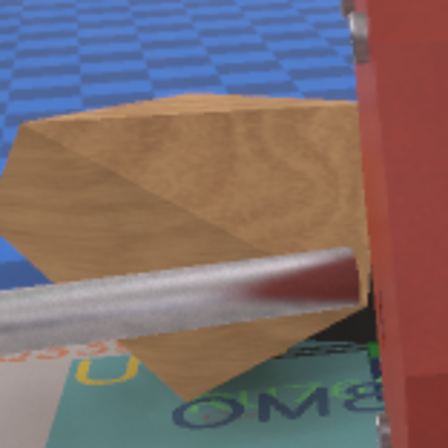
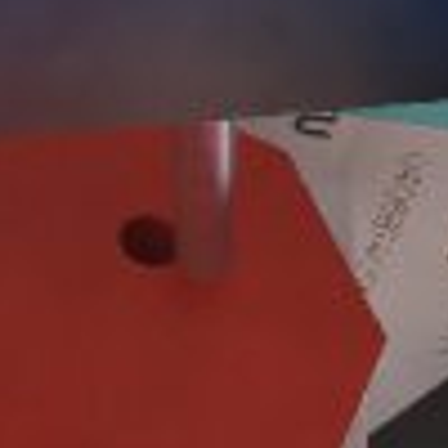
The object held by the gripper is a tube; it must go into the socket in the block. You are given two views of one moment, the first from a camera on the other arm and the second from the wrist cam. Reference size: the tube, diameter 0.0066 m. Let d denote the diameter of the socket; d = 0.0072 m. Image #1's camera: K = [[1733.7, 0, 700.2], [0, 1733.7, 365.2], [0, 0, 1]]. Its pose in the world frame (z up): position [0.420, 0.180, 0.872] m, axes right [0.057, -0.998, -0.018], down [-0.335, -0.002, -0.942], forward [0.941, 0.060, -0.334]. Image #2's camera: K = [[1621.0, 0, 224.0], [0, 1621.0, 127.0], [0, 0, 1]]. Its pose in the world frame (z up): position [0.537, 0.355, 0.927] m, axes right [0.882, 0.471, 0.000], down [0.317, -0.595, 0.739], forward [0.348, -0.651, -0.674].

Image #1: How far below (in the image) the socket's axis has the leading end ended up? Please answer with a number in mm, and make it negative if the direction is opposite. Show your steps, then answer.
Leading end at (352,276), socket at (381,320)
Gap along the axis ≈ 2.6 mm
Pushed straight in, it lands at (376,274)
Its miss has a component of 45.8 px up in the image
Scale that way ≈ 9.14 px/mm
Offset = 45.8 / 9.14 = 5.0 mm
Answer: -5.0
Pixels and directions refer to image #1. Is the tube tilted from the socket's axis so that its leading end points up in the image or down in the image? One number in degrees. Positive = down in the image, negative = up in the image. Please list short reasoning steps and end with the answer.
Leading end at (352,276)
30 mm back along its center line: (67,314)
If it were straight, that would be at (67,299)
The difference has a component of 15.7 px down in the image
At about 9.52 px/mm, that's 15.7 / 9.52 = 1.6 mm
Its rear end leans asin(1.6 / 30) = 3° that way, so its leading end points up in the image
Answer: -3
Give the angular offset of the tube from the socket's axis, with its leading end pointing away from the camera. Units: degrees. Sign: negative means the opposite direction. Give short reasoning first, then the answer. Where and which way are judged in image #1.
If it were straight, the tube would be seen about 89° from end-on
It's seen about 78° from end-on
Its rear end leans 89 - 78 = 11° toward the camera, so its leading end points away from the camera
Answer: 11
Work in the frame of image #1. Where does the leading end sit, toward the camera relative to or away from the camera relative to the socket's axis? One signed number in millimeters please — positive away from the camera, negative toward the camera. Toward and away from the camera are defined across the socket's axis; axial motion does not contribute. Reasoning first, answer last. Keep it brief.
Image #1: leading end at (352,276), socket at (381,320)
Image #2: leading end at (205,258), socket at (150,240)
Let g be the gap along the axis, d the offset away from image #1's camera, and s the offset downward in image #1
s ≈ -5.0 mm
In image #1 it looks 2.7 mm out along the axis: 1.0 g + 0.03 d = 2.7
In image #2 it looks 6.3 mm across the axis (right is positive): 0.89 d - 0.46 s = 6.3
Solving: g = 2.6 mm, d = 4.5 mm
Answer: 4.5
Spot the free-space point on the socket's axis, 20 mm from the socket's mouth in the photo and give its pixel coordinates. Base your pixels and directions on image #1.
(190,336)
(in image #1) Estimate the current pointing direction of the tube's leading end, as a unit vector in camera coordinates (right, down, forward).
[0.91, -0.15, 0.39]
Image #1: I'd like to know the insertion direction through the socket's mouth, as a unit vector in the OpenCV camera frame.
[0.97, -0.09, 0.21]
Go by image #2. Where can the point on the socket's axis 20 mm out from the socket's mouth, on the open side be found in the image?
(184,122)
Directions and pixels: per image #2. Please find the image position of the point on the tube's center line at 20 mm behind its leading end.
(203,136)
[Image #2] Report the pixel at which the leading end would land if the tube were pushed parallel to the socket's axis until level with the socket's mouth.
(200,272)
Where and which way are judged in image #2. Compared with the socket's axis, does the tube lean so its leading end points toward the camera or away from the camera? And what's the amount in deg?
away, 3°
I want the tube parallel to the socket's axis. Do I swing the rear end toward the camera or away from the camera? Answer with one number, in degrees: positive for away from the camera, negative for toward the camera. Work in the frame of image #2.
3
